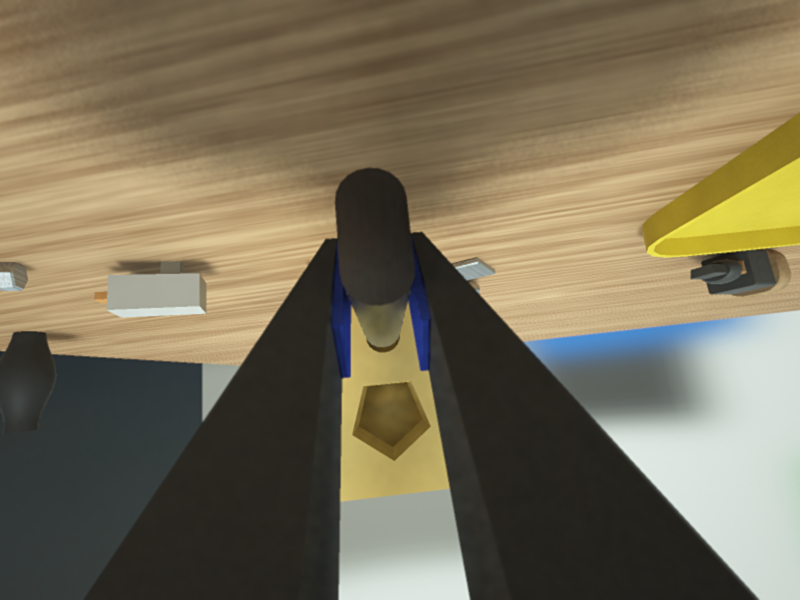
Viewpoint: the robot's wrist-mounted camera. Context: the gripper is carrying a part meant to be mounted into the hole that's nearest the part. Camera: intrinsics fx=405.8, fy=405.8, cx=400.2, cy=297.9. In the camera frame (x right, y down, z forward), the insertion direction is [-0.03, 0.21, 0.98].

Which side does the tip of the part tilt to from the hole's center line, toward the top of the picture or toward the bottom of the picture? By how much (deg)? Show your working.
Tip at [380, 310]
50 mm back along its center line: [377, 276]
If it were straight, that would be at [377, 276]
The difference has a component of 0.4 px toward the bottom of the picture
At about 3.66 px/mm, that's 0.4 / 3.66 = 0.1 mm
Its back end leans asin(0.1 / 50) = 0° that way
Final answer: 0°
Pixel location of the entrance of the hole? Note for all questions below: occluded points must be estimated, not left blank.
[381, 319]
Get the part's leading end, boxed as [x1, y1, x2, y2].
[360, 276, 400, 347]
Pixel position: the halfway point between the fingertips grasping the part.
[376, 256]
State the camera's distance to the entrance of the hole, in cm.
17.4 cm
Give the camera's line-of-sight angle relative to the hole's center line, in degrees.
9
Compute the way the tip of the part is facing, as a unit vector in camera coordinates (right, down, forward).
[-0.03, 0.21, 0.98]
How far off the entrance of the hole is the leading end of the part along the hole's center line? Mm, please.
Unclear when looking along the axis: about 16 to 34 mm. A side view would help.
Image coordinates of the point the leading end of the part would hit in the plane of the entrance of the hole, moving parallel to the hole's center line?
[381, 318]
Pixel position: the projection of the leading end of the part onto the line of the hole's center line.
[380, 311]
